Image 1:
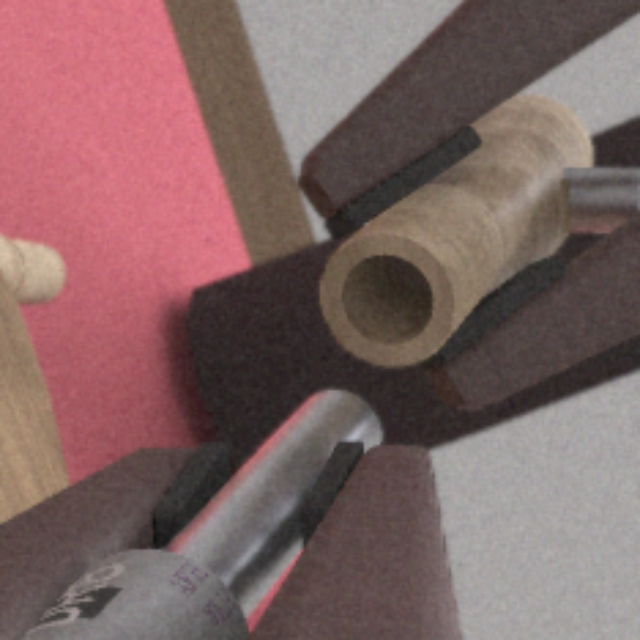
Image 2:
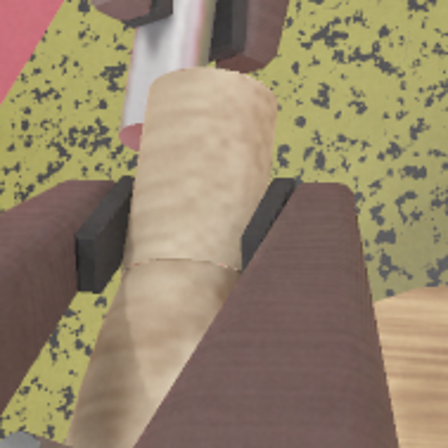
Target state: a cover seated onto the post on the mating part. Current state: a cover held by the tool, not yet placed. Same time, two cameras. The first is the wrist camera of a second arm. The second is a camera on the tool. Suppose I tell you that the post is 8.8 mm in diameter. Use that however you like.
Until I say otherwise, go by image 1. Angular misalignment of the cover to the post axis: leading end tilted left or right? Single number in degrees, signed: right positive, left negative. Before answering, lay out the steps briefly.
Leading end at [387, 300]
50 mm back along its center line: [495, 191]
If it were straight, that would be at [495, 191]
The difference has a component of 0.0 px left
At about 8.11 px/mm, that's 0.0 / 8.11 = 0.0 mm
Its rear end leans asin(0.0 / 50) = 0° that way
=> 0
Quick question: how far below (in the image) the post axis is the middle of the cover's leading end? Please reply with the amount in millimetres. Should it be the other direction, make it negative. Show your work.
Leading end at [387, 300], post at [338, 432]
Gap along the axis ≈ 0.5 mm
Pushed straight on, it lands at [386, 301]
Its miss has a component of 132.6 px up in the image
Scale that way ≈ 9.73 px/mm
Offset = 132.6 / 9.73 = 13.6 mm
=> -13.6
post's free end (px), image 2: [158, 140]
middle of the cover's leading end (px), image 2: [213, 96]
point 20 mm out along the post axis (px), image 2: [134, 304]
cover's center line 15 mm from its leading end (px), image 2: [197, 223]
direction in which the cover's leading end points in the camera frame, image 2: [0.01, -0.88, 0.48]
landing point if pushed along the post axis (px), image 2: [214, 92]
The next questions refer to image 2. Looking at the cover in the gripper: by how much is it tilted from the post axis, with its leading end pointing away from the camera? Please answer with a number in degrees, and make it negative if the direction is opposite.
0
